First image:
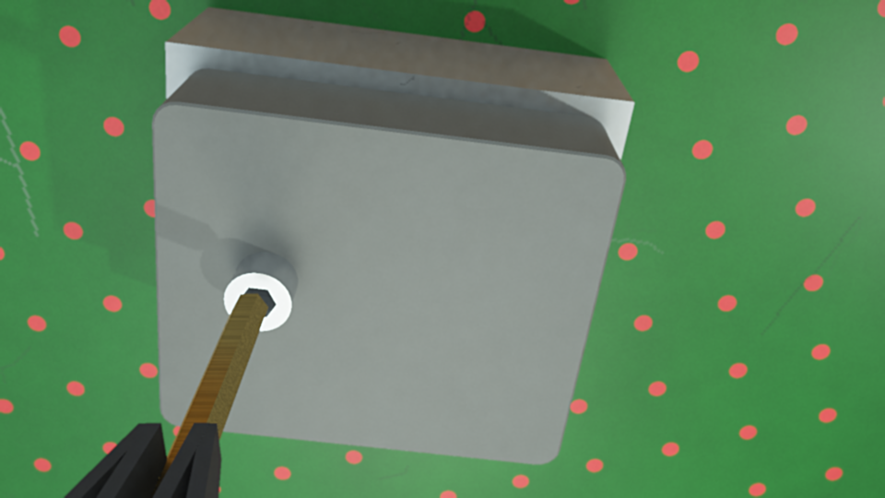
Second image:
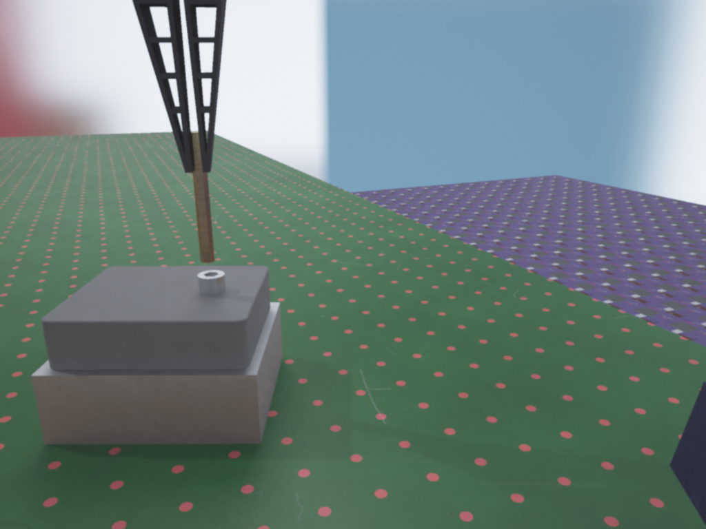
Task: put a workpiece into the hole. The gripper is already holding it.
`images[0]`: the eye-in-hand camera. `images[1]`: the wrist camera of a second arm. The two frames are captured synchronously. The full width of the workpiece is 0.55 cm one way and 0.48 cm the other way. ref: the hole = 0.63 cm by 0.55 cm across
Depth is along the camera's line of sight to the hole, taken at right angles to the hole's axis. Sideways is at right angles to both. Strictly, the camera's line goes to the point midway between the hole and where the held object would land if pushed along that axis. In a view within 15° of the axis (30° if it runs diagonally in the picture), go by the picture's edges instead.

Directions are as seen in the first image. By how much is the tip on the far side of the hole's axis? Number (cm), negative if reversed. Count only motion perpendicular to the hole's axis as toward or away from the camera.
-0.3
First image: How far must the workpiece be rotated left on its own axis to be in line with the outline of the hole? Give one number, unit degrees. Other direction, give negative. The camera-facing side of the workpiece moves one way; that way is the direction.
-7
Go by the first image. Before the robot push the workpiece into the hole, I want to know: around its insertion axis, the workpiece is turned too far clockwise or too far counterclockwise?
Too far counterclockwise
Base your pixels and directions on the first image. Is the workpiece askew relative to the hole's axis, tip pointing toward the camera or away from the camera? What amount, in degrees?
0°
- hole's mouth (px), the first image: (257, 302)
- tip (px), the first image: (251, 306)
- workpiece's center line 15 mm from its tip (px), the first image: (228, 361)
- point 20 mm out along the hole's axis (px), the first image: (229, 374)
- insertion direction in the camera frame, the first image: [0.01, -0.46, 0.89]
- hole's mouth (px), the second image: (211, 274)
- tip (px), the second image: (207, 261)
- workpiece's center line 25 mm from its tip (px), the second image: (202, 200)
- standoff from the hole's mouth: 0.6 cm
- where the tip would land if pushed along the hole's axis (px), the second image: (208, 276)
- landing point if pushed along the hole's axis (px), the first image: (259, 285)
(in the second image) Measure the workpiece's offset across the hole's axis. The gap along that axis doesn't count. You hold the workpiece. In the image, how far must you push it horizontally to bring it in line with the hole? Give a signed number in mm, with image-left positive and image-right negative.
-1 mm
